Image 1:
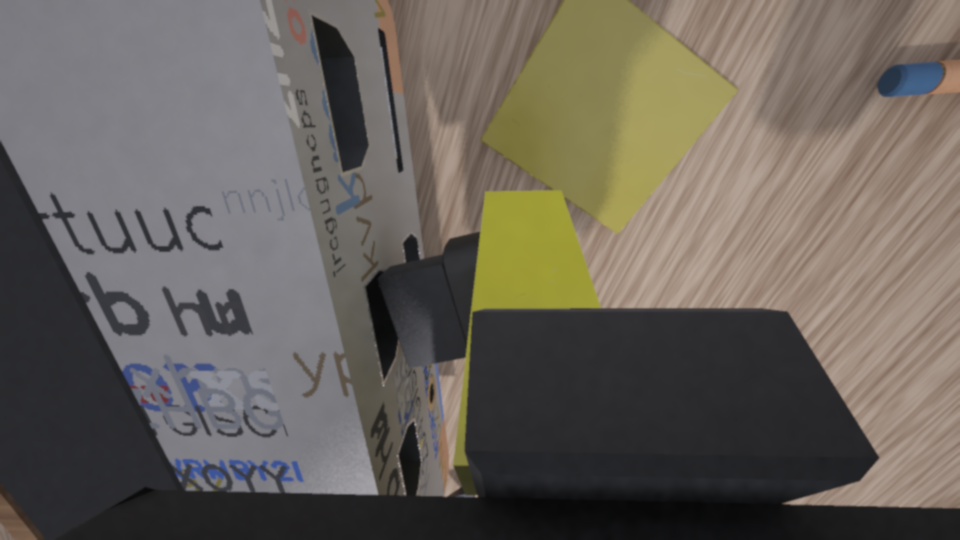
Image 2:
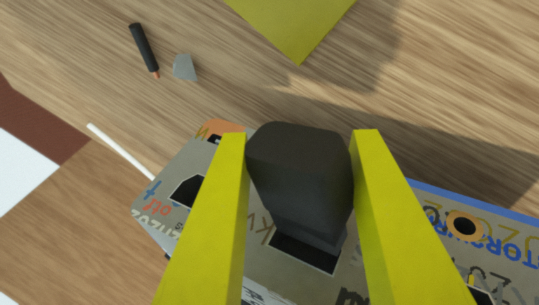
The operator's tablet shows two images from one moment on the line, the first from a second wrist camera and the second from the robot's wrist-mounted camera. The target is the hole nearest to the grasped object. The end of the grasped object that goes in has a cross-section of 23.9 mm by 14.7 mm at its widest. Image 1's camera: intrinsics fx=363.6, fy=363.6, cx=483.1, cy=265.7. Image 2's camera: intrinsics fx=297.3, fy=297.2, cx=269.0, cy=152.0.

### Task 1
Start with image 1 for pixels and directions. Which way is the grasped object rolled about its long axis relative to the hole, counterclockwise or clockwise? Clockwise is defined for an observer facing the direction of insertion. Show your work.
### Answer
Across its leading end, its midline runs from (386, 268) to (416, 352)
Matched to the hole, that would run from (385, 269) to (416, 350)
So it's rolled about 4° clockwise
Final answer: clockwise

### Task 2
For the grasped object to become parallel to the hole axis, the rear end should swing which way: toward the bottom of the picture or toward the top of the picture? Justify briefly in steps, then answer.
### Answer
Leading end at (401, 311)
10 mm back along its center line: (439, 304)
If it were straight, that would be at (440, 311)
The difference has a component of 7.2 px toward the top of the picture
At about 4.02 px/mm, that's 7.2 / 4.02 = 1.8 mm
Its rear end leans asin(1.8 / 10) = 10° that way, so its leading end points toward the bottom of the picture
Final answer: down

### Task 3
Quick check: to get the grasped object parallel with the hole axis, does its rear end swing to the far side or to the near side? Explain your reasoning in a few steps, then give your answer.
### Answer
Leading end at (401, 311)
10 mm back along its center line: (439, 304)
If it were straight, that would be at (440, 311)
The difference has a component of 0.7 px to the near side
At about 0.82 px/mm, that's 0.7 / 0.82 = 0.9 mm
Its rear end leans asin(0.9 / 10) = 5° that way, so its leading end points to the far side
Final answer: far side

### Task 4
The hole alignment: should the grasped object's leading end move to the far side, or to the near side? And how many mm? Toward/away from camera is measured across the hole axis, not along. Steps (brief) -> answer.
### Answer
Image 1: leading end at (401, 311), hole at (385, 319)
Image 2: leading end at (315, 226), hole at (307, 240)
Let g be the gap along the axis, d the offset away from image 1's camera, and s the offset downward in image 1
s ≈ -1.7 mm
In image 1 it looks 3.9 mm out along the axis: 0.94 g + 0.34 d = 3.9
In image 2 it looks 2.8 mm across the axis (right is positive): 0.8 d + 0.59 s = 2.8
Solving: g = 2.4 mm, d = 4.8 mm
Final answer: near side, 4.8 mm
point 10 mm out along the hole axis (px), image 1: (426, 318)
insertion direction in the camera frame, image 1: [-1.00, 0.03, 0.08]
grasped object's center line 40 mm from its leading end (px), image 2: (291, 148)
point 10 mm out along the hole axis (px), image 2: (307, 227)
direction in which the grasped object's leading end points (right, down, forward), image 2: [0.26, 0.71, 0.66]
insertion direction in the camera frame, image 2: [0.10, 0.65, 0.75]
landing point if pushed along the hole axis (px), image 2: (314, 229)
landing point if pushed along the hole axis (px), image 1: (392, 312)

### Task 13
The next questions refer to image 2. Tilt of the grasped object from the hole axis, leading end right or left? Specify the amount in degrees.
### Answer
right, 10°

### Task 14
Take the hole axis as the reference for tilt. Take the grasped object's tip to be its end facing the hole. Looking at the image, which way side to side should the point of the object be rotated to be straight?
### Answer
Left
